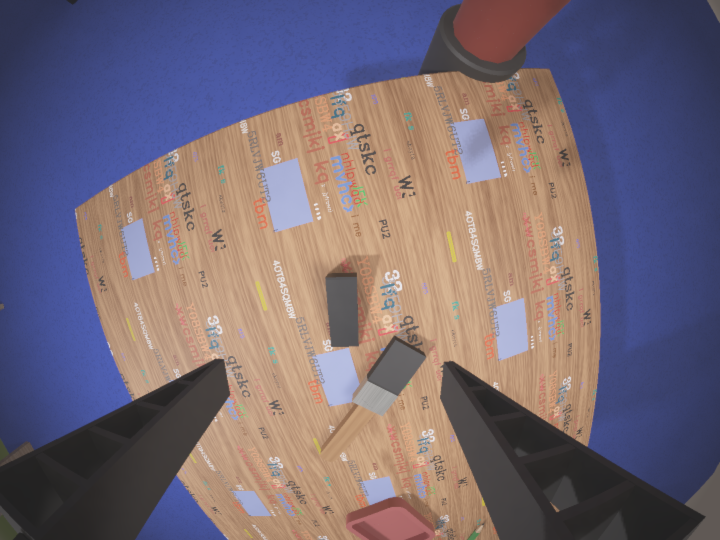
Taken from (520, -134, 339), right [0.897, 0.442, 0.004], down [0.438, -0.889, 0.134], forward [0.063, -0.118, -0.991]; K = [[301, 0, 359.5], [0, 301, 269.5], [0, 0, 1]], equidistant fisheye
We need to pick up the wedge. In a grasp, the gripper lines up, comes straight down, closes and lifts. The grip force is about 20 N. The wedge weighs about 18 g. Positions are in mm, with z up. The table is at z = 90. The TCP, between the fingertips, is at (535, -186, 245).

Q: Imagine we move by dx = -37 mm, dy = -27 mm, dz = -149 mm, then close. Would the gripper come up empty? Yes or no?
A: Yes
